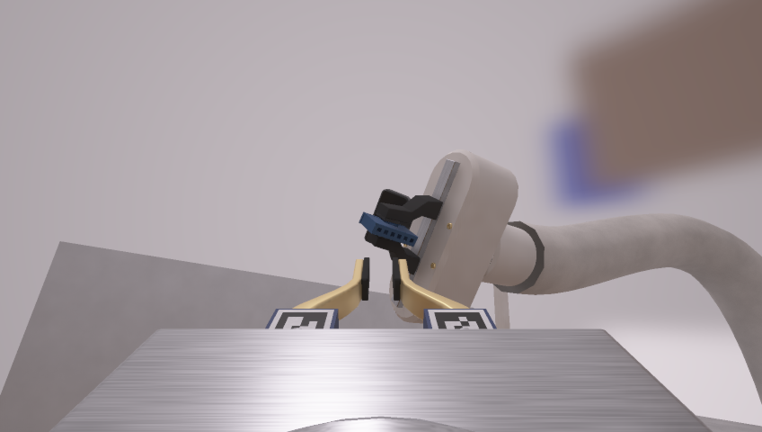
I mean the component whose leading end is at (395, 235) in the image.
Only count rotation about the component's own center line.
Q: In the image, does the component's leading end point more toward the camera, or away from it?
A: toward

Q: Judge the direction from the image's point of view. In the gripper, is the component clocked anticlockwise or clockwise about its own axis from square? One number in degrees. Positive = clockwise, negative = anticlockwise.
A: +4
